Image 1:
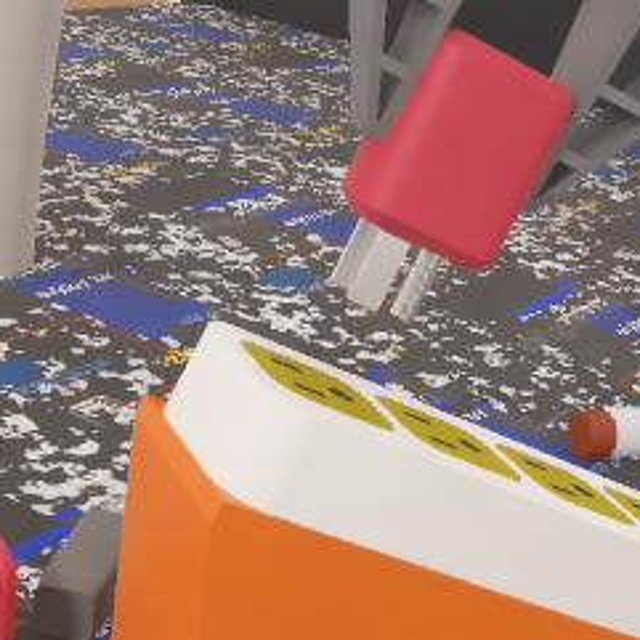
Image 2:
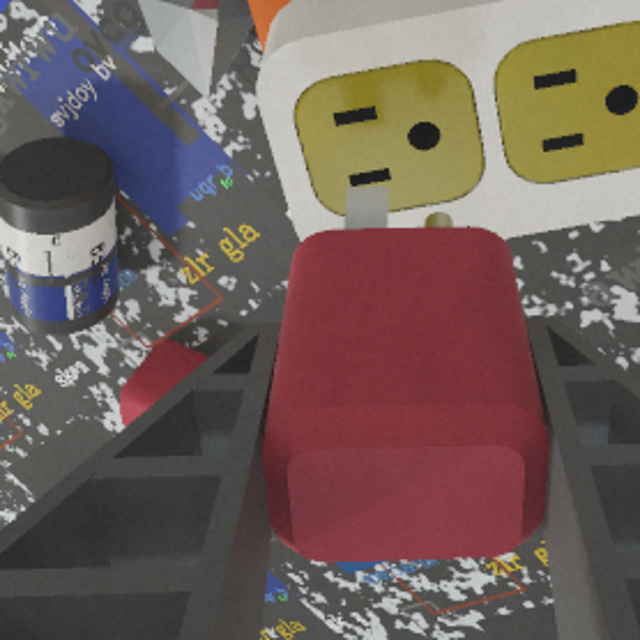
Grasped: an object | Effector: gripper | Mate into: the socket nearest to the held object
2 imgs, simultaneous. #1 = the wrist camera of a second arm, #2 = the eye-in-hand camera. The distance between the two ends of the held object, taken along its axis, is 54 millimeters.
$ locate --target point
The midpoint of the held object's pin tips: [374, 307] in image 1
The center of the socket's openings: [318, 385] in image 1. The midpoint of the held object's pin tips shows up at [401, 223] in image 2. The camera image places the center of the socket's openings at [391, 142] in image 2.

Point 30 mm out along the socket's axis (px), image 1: [389, 254]
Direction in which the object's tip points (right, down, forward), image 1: [-0.45, 0.87, 0.20]
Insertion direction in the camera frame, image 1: [-0.47, 0.86, 0.20]
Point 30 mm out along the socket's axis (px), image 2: [396, 243]
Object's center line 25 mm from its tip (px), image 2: [403, 327]
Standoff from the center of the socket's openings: 19.7 mm
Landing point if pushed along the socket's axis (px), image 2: [397, 159]
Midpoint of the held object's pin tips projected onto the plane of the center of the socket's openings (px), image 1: [327, 393]
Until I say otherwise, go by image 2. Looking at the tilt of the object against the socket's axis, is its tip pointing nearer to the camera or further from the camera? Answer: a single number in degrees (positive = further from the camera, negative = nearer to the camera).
+1
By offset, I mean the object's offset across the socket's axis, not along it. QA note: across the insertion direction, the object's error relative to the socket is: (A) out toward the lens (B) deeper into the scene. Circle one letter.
B
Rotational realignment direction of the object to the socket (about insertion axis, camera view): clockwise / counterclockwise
counterclockwise
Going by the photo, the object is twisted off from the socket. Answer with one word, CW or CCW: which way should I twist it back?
CCW
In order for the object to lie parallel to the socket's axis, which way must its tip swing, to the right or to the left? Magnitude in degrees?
1° left
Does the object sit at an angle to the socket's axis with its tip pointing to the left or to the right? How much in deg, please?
1° right
